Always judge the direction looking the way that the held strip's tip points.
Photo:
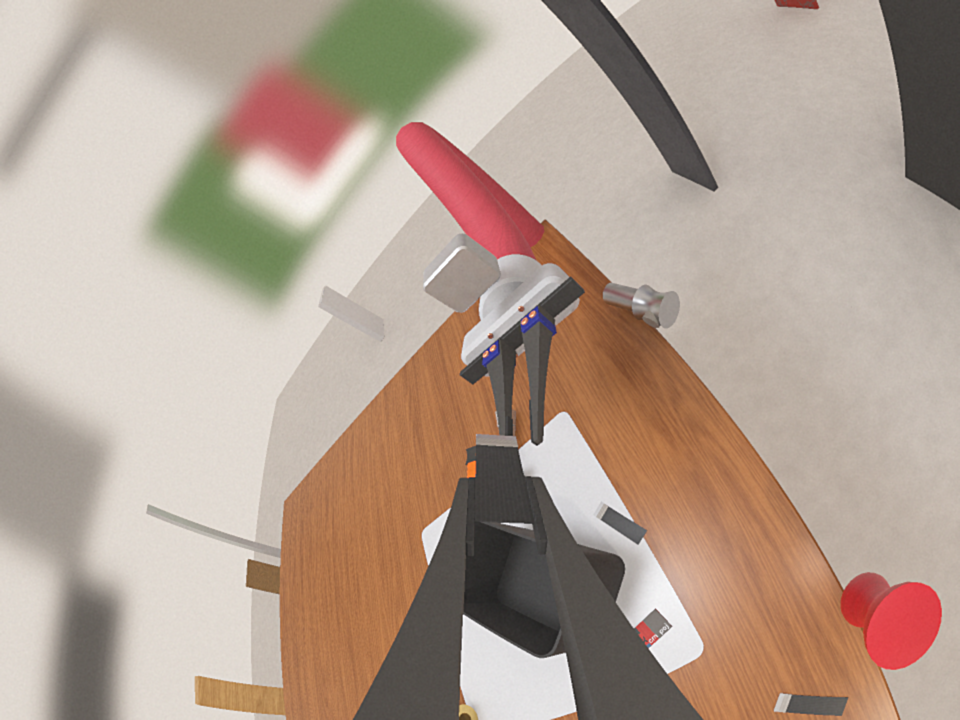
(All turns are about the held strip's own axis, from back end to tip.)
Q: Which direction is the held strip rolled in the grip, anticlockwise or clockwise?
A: clockwise
